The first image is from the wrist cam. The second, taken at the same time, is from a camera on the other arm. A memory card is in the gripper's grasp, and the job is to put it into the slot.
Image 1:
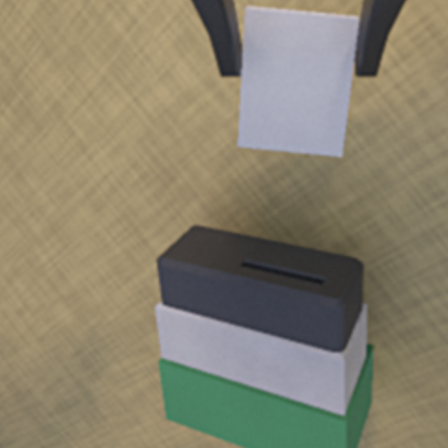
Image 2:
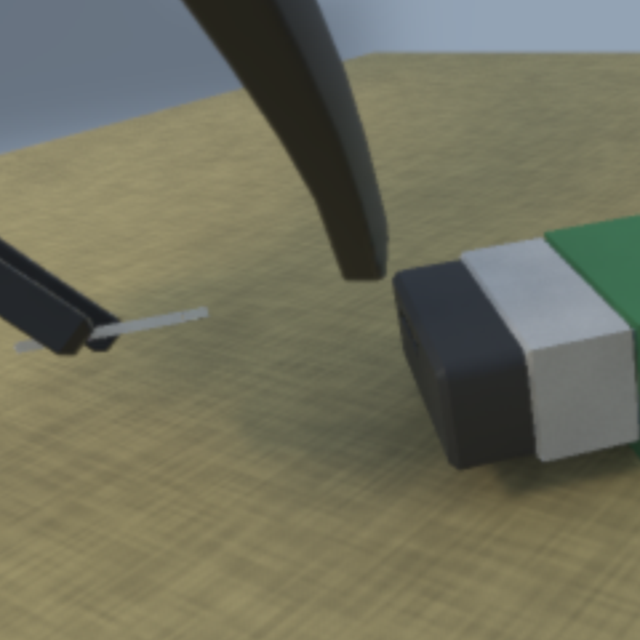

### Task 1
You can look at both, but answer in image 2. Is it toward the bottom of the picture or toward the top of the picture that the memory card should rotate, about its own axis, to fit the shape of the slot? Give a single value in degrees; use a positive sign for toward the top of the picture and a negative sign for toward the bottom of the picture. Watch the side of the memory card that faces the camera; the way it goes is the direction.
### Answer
-20

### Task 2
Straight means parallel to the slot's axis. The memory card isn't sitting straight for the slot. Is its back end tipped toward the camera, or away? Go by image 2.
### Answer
Away

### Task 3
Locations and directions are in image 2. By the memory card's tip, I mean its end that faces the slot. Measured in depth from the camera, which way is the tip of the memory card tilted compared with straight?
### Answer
Toward the camera

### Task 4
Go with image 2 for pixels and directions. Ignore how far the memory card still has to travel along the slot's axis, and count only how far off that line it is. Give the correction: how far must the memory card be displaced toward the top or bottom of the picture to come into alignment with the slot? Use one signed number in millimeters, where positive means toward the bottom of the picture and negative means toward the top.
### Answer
+11.6 mm

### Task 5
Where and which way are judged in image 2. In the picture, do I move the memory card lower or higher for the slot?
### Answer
Move it lower in the picture.

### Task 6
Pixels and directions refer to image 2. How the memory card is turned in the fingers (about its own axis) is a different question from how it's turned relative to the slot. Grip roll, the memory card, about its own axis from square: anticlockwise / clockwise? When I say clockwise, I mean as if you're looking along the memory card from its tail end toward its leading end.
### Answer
clockwise

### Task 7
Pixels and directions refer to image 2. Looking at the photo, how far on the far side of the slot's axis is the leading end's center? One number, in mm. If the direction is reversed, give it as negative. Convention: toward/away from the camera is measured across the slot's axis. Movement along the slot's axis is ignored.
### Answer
3.8

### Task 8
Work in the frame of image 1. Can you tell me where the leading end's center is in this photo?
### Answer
[290, 150]

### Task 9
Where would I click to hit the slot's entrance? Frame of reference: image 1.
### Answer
[281, 271]

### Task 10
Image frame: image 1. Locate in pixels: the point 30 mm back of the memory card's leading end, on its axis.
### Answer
[301, 21]

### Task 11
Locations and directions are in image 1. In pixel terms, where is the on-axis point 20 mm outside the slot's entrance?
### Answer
[279, 207]

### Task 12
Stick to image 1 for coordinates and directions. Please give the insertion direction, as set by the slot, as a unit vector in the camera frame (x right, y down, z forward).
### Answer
[0.02, 0.94, 0.33]

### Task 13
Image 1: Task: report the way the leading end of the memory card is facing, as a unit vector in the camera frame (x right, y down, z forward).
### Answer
[-0.09, 0.94, 0.33]

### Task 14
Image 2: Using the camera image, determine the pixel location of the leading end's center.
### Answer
[196, 314]

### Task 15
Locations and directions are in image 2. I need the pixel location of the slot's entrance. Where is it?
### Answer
[408, 330]

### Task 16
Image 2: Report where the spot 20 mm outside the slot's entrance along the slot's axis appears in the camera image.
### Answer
[313, 348]

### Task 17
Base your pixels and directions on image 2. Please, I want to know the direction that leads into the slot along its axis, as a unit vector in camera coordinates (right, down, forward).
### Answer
[0.96, -0.20, 0.21]

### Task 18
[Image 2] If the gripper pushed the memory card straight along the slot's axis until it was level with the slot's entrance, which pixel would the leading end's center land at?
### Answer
[395, 277]

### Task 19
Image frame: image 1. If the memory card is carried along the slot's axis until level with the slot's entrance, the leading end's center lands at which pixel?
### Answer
[294, 298]

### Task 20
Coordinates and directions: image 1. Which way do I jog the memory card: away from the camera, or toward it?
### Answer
away

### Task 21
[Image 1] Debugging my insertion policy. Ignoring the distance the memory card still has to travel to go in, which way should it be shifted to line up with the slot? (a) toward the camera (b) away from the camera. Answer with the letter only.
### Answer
b
